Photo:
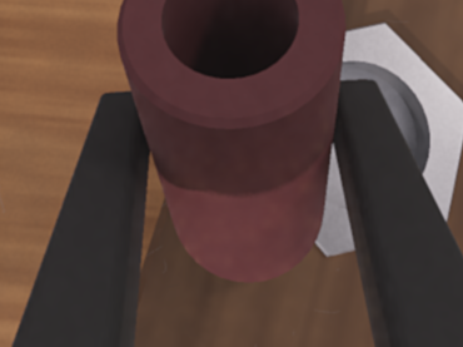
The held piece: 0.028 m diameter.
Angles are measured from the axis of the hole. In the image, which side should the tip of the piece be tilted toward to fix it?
Left
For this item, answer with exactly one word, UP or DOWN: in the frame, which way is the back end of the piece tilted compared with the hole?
UP
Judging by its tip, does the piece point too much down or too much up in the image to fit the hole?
down
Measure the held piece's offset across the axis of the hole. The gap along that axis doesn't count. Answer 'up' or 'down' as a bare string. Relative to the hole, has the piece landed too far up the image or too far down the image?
down
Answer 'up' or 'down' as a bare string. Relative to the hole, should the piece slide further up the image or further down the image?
up
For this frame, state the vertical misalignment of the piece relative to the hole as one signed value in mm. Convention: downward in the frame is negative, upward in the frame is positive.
-12 mm
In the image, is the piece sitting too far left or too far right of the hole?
Left
